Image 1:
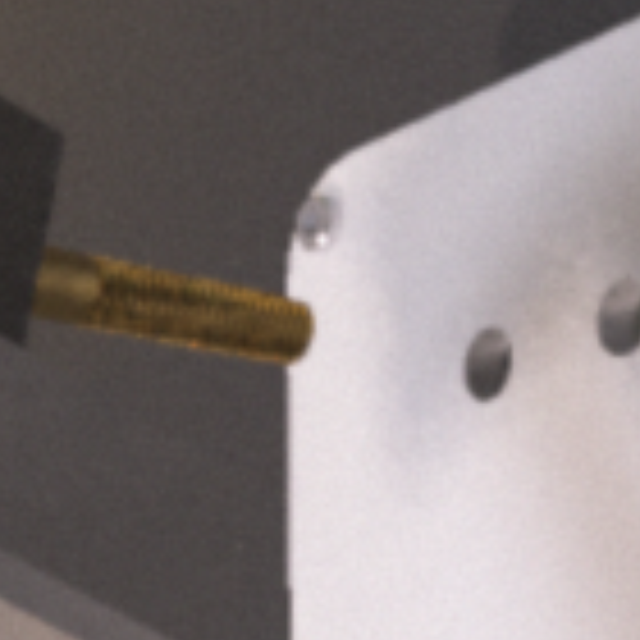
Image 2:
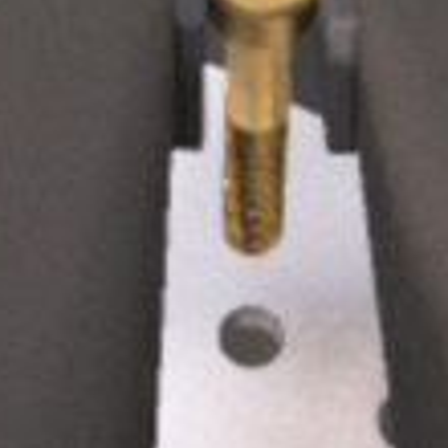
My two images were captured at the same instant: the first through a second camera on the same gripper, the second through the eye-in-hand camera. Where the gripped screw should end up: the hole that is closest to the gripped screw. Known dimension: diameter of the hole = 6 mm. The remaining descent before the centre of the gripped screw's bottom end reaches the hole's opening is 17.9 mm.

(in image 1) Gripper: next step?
It's lined up and straight, so guide it straight in.
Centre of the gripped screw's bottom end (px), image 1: (296, 333)
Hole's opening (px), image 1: (487, 364)
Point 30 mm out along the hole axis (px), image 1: (150, 306)
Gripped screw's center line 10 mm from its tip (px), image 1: (176, 308)
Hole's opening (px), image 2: (251, 336)
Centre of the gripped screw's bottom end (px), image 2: (252, 230)
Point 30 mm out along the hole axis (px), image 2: (256, 149)
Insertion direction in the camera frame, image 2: [0.00, 0.69, 0.73]
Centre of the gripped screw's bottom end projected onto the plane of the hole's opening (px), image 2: (249, 336)
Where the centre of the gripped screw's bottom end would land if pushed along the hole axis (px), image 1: (487, 365)
